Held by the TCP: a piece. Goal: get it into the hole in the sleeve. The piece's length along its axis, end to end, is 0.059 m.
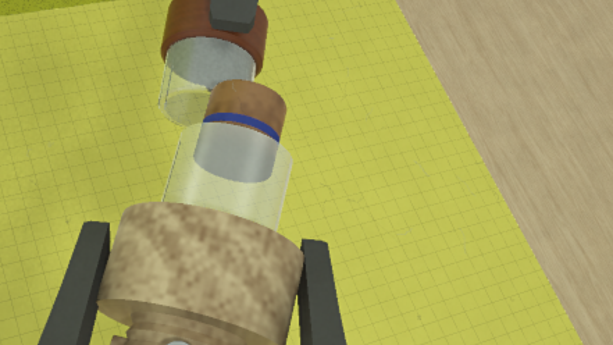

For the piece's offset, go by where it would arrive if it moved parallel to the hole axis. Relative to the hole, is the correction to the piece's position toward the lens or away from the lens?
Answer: Away from the lens
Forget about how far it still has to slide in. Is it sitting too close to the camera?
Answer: Yes
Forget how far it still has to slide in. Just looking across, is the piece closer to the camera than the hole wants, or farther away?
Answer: closer
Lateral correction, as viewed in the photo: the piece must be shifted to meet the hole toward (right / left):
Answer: Left
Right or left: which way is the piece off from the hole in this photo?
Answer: It's off to the right.
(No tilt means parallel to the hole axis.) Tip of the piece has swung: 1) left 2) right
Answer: 2
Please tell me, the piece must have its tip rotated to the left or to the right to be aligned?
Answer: To the left.
